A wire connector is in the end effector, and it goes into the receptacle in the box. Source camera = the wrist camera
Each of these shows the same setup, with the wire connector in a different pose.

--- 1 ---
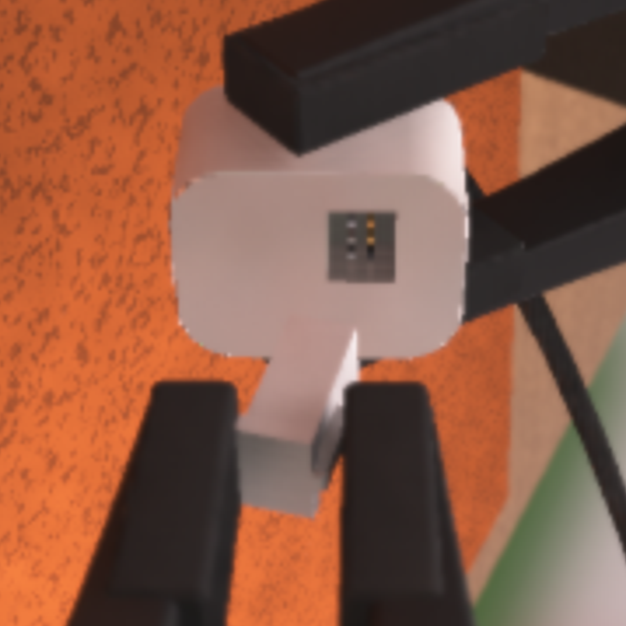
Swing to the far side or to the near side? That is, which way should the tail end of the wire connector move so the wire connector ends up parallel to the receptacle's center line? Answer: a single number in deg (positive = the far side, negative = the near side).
-3
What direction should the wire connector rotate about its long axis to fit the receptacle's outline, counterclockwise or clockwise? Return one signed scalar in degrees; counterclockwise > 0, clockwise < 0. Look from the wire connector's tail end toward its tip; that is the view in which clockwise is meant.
0
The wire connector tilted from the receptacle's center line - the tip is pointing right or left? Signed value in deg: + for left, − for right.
-15
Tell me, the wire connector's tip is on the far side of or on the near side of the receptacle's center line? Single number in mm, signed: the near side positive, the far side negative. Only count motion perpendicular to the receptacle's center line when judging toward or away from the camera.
-3.0
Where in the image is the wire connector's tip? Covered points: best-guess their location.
(325, 350)

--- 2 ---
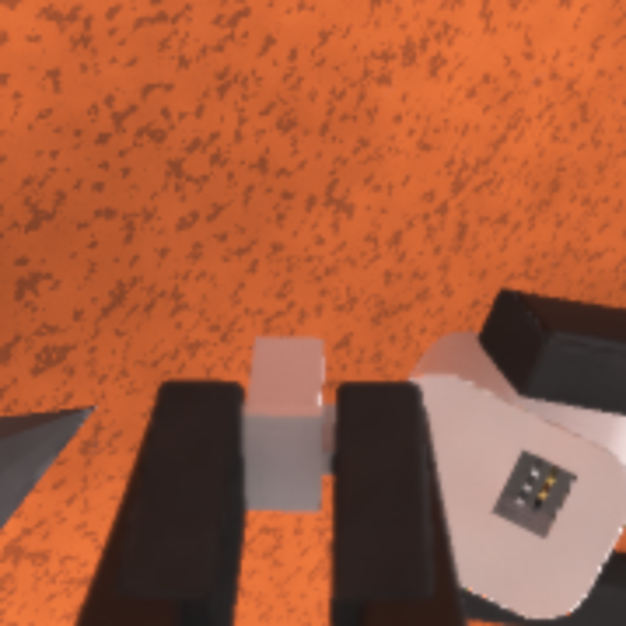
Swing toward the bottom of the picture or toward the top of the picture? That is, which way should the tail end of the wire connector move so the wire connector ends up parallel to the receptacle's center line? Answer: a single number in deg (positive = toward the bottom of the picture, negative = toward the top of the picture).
-10
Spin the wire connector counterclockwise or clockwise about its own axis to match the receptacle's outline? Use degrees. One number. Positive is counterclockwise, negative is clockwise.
-19
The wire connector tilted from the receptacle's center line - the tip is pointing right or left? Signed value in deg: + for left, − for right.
15
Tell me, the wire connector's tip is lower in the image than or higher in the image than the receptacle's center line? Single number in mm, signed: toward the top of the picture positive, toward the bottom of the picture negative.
19.8
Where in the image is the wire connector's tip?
(289, 374)

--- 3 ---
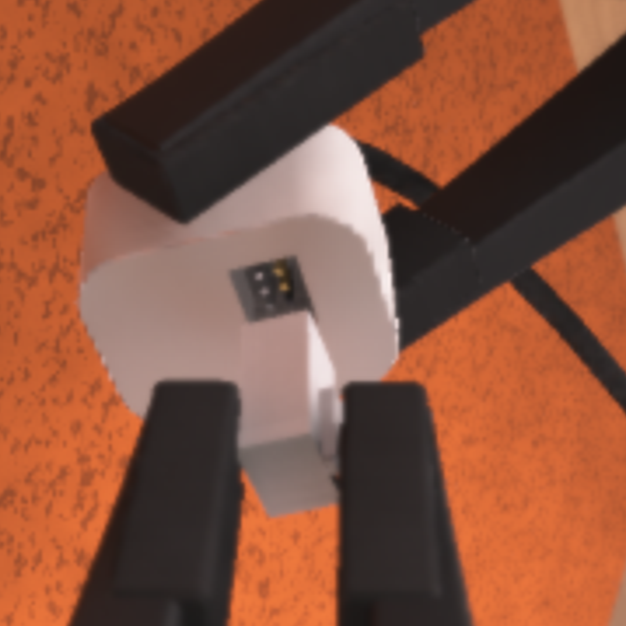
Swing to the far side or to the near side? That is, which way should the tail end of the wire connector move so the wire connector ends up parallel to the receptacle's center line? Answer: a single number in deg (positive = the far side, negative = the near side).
-3
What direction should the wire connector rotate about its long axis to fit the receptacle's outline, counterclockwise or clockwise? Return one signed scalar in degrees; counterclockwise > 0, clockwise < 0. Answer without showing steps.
-2
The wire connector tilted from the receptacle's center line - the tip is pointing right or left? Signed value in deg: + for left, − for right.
-2
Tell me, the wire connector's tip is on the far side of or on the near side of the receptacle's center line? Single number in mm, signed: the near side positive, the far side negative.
-0.6
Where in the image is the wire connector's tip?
(289, 346)

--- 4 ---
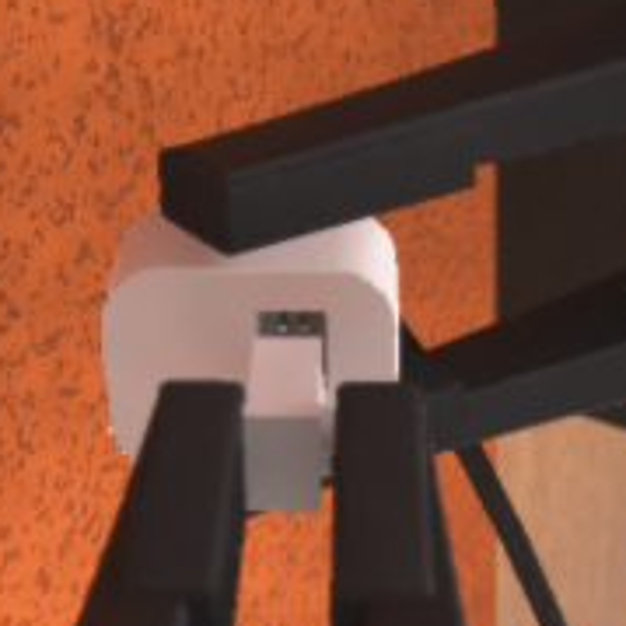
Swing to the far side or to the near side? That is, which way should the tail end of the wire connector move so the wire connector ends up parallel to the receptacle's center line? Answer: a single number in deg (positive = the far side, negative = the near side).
0
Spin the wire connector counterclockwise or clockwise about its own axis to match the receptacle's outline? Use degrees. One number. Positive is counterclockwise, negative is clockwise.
0
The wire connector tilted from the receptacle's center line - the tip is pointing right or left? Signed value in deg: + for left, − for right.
0
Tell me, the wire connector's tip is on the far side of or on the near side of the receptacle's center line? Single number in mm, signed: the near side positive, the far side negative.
-0.1
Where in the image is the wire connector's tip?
(289, 374)

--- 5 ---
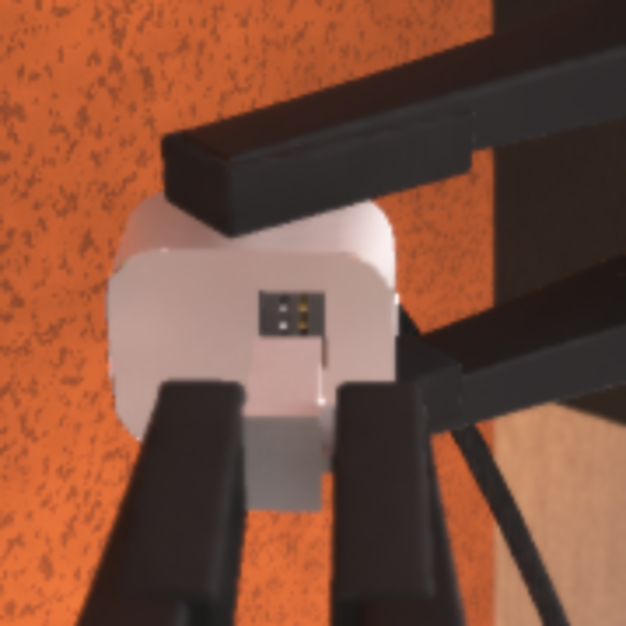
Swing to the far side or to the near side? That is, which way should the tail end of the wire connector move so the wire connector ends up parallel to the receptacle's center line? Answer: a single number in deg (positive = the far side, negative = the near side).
0
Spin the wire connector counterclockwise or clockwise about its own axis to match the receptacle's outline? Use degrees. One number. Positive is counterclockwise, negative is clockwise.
0
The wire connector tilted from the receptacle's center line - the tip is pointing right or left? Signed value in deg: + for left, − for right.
0
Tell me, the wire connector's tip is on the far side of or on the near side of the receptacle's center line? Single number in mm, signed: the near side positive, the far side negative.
0.0
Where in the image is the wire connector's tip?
(289, 374)

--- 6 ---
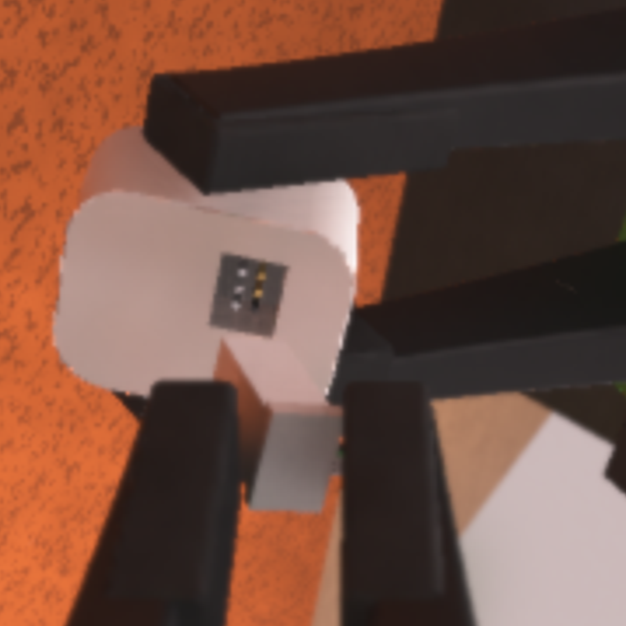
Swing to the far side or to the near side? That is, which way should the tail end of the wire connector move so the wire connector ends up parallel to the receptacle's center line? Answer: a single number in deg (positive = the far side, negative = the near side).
7
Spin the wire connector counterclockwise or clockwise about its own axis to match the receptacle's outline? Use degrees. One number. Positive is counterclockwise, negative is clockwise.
3
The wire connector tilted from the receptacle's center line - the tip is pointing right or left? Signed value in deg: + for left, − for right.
20
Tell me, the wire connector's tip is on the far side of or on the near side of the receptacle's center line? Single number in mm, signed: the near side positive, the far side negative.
-1.7
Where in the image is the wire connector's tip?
(244, 377)

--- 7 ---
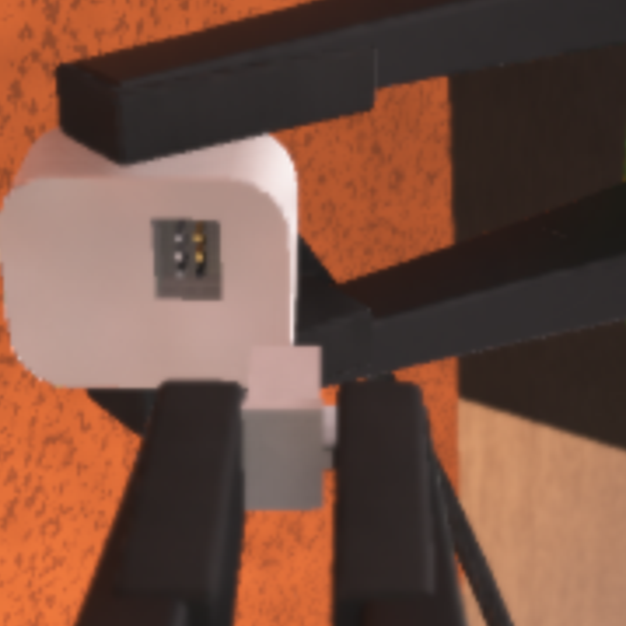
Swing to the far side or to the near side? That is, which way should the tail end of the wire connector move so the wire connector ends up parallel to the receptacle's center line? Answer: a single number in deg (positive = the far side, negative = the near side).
4
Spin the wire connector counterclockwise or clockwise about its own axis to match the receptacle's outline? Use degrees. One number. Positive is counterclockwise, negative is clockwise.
0
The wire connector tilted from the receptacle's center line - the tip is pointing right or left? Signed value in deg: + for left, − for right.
0
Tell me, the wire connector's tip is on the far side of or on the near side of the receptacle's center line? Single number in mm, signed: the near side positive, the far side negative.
-6.0
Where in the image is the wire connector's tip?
(286, 384)

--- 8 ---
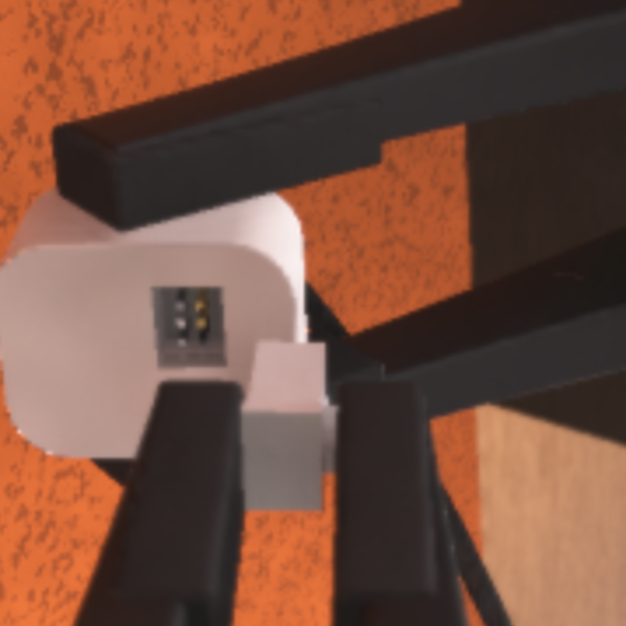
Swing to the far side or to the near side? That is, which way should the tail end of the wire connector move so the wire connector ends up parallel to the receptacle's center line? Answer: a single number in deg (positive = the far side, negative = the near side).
2
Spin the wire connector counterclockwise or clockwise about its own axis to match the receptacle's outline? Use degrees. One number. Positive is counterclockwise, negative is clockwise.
1
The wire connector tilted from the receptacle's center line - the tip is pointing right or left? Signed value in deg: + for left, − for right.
-1
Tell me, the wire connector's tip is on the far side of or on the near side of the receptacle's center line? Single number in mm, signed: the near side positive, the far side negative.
-2.2
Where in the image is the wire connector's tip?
(292, 380)
